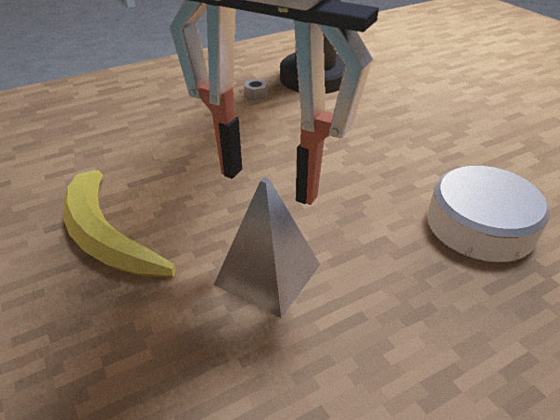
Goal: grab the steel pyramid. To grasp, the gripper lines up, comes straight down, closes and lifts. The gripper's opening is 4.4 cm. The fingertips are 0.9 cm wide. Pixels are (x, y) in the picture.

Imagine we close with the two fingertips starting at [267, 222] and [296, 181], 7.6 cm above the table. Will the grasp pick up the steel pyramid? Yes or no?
No
